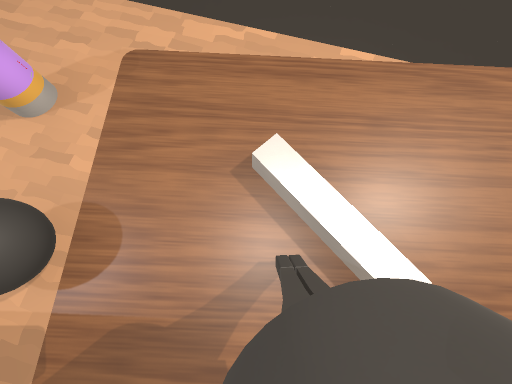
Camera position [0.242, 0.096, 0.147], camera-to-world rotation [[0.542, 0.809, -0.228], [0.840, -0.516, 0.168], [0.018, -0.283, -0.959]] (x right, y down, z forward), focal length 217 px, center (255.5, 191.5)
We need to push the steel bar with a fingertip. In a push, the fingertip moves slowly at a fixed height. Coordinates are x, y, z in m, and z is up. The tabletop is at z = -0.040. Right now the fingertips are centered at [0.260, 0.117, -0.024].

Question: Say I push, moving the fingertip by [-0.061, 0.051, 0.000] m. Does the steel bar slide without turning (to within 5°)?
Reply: No.

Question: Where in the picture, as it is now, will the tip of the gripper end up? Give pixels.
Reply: [295, 164]

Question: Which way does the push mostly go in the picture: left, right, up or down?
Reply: up

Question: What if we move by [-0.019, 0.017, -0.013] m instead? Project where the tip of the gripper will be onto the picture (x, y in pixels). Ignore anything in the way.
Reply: [289, 229]

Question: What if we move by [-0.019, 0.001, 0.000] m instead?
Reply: [274, 238]

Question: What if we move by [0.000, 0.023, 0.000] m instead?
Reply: [312, 244]
